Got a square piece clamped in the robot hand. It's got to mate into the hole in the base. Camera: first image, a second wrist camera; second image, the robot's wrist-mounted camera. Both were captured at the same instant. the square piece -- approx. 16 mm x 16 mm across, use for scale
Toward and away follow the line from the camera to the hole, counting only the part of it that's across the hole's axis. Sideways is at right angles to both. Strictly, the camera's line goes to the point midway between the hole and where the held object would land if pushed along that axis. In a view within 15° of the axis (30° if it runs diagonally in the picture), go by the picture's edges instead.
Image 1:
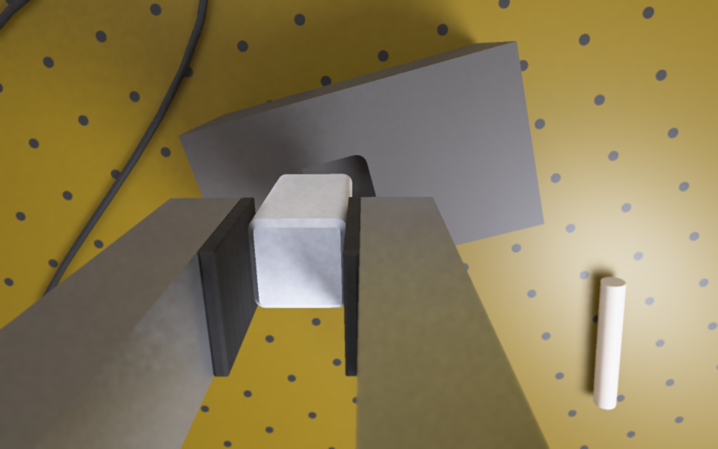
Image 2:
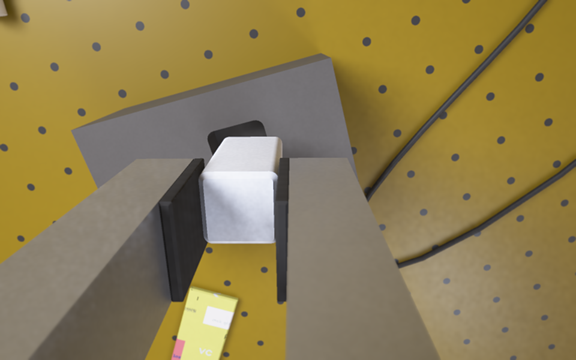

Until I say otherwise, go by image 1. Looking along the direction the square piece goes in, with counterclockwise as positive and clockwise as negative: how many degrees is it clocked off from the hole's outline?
-15°
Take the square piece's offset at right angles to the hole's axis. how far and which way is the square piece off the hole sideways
4.4 mm left
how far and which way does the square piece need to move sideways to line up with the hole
4.4 mm right
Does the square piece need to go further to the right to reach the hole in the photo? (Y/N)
Y
